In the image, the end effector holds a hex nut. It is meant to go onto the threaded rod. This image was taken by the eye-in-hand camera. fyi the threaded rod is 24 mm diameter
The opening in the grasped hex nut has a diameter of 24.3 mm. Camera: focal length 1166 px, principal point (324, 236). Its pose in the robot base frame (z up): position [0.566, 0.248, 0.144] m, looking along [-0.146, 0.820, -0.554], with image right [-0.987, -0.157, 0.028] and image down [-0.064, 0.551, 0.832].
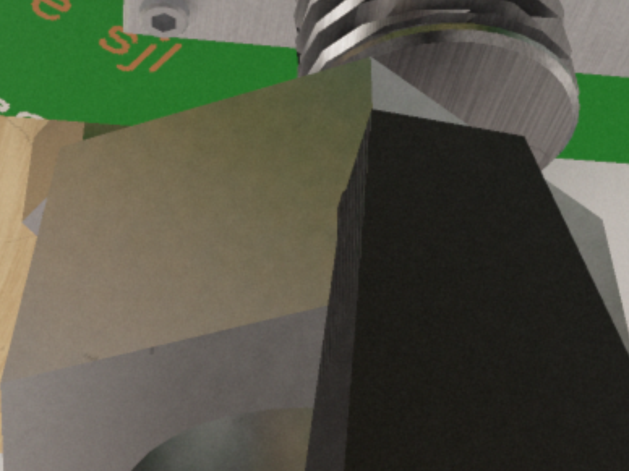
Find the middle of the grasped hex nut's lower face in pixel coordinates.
(312, 286)
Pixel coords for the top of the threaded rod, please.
(439, 132)
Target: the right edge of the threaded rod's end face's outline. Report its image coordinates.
(571, 123)
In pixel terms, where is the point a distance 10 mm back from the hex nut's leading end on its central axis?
(310, 391)
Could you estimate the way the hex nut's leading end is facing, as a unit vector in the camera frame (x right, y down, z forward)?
[0.01, -0.71, 0.71]
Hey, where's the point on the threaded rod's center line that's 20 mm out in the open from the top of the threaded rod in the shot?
(462, 346)
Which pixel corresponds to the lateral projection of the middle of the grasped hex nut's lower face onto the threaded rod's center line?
(454, 276)
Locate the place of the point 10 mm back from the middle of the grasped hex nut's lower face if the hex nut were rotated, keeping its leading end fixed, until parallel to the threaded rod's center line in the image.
(315, 405)
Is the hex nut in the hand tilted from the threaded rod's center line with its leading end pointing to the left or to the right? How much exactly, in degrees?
1° right
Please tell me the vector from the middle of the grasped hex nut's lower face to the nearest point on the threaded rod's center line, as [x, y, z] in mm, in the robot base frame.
[-10.5, -2.7, 0.0]
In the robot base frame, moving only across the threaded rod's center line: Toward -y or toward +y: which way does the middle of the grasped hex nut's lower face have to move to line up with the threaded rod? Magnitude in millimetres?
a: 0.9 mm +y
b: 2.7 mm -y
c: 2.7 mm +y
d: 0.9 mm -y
b
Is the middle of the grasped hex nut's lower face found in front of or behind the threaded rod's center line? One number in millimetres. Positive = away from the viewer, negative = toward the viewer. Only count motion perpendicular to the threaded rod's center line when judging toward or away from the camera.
0.2
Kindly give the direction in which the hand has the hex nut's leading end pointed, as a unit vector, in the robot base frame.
[-0.06, 0.19, -0.98]
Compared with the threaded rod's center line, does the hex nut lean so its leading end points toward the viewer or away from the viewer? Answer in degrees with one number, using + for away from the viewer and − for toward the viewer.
11
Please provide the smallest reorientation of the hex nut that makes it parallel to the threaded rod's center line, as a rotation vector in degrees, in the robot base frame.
[-11, -4, 0]
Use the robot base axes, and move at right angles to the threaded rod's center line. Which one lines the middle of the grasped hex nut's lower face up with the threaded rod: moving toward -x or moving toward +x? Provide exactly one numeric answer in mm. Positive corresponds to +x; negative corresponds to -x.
-10.5
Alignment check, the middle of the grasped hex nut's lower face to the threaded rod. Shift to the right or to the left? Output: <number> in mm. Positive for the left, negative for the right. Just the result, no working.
-10.9
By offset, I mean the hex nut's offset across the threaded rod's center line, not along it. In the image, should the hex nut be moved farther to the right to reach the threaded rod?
Yes
